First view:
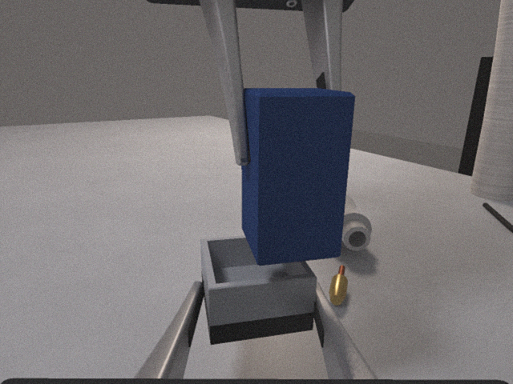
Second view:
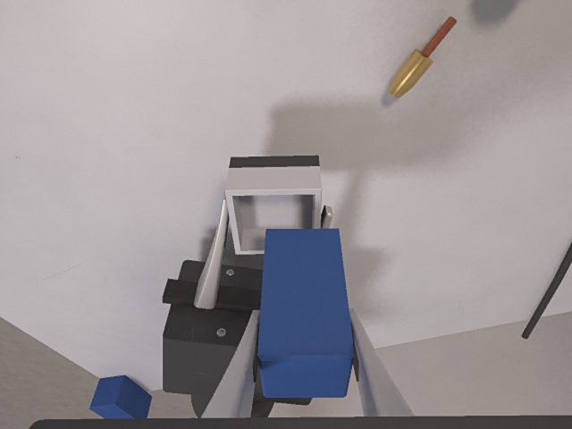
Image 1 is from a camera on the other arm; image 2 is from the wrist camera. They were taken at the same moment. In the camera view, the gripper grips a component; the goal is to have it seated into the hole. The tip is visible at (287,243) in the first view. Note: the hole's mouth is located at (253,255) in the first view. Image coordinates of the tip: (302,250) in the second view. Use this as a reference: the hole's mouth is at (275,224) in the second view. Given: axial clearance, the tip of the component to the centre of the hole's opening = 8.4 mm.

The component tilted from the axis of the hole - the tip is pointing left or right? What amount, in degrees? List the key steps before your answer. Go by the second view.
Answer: Tip at (302,250)
50 mm back along its center line: (304,359)
If it were straight, that would be at (306,359)
The difference has a component of 1.1 px left
At about 2.88 px/mm, that's 1.1 / 2.88 = 0.4 mm
Its tail end leans asin(0.4 / 50) = 0° that way
Answer: 0 degrees
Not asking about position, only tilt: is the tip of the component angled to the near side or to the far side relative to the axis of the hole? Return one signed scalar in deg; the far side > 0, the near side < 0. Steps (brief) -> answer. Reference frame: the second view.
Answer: Tip at (302,250)
50 mm back along its center line: (304,359)
If it were straight, that would be at (306,359)
The difference has a component of 0.1 px to the far side
At about 1.38 px/mm, that's 0.1 / 1.38 = 0.1 mm
Its tail end leans asin(0.1 / 50) = 0° that way
Answer: 0
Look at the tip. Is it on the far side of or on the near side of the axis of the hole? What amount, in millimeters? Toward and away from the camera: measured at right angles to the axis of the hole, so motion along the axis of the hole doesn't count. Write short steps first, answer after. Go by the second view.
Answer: The second view: tip at (302,250), hole at (275,224)
The first view: tip at (287,243), hole at (253,255)
Let g be the gap along the axis, d the offset away from the second view's camera, and s the offset to the right in the second view
s ≈ 11.7 mm
In the second view it looks 11.2 mm out along the axis: 0.7 g + 0.71 d - 0.03 s = 11.2
In the first view it looks 4.7 mm out along the axis: 0.88 g - 0.47 d + 0.1 s = 4.7
Solving: g = 8.3 mm, d = 8.1 mm
Answer: far side, 8.1 mm
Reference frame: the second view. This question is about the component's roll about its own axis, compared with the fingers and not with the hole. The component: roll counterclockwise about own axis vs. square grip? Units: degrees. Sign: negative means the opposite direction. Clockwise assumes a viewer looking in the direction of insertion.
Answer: -1
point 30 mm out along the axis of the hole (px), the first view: (254,186)
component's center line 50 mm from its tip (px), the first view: (292,112)
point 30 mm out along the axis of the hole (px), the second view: (273,279)
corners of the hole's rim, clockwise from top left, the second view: (232,195), (315,194), (313,249), (240,251)
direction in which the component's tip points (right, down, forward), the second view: [0.01, -0.68, 0.73]
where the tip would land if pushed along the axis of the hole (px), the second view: (301,236)
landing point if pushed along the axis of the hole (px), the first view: (286,263)
